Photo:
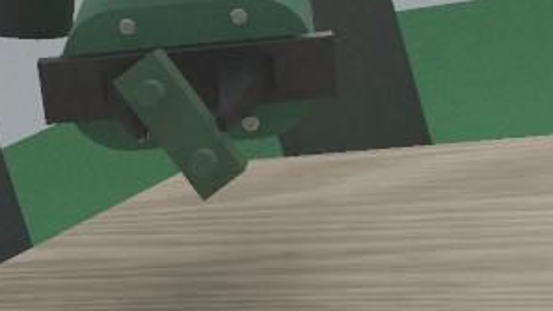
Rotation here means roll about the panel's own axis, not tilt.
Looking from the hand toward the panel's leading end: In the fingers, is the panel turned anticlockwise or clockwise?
Clockwise

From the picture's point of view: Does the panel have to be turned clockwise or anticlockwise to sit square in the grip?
Clockwise
